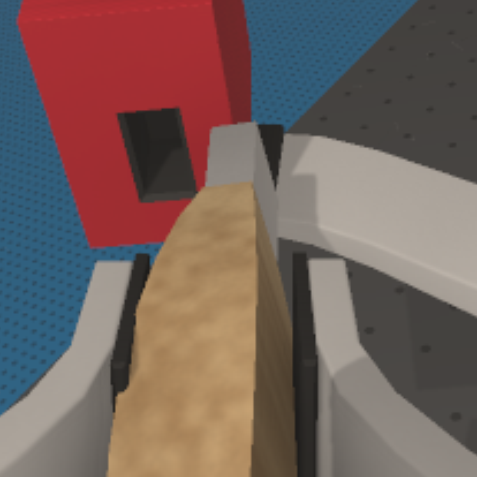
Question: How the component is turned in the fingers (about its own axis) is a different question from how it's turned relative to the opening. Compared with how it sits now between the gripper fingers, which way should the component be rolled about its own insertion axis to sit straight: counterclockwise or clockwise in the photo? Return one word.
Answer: clockwise

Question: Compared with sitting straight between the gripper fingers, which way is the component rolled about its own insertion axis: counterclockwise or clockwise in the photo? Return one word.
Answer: counterclockwise

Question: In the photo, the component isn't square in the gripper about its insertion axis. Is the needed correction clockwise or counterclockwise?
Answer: Clockwise

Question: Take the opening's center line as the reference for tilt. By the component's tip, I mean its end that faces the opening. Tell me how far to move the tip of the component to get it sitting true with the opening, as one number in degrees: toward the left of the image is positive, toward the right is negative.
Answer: 2°

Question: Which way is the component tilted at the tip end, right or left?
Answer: Right

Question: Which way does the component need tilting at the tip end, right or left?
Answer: Left

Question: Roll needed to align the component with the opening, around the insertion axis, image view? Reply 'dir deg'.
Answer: cw 6

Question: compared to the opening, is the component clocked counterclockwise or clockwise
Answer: counterclockwise

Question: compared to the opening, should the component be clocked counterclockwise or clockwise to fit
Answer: clockwise

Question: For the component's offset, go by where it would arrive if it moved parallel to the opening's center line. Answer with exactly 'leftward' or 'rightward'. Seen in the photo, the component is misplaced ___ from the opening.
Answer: rightward
